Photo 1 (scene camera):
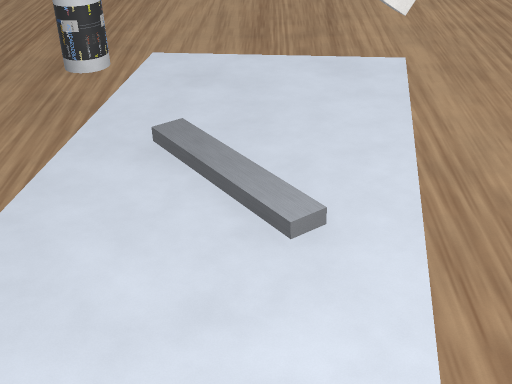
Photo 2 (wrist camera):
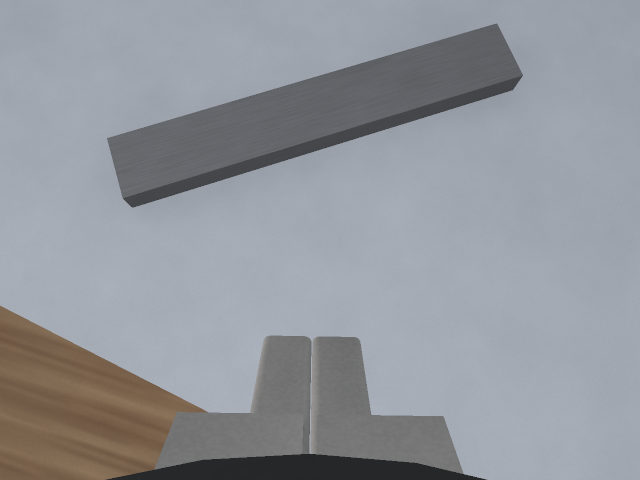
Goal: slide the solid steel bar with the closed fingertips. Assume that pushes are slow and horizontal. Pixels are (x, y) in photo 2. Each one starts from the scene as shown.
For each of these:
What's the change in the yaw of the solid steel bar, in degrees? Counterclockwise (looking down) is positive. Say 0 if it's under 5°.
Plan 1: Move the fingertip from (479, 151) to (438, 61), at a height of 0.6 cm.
18
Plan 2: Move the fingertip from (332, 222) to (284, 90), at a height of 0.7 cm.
-24
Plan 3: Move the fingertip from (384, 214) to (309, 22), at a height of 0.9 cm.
39
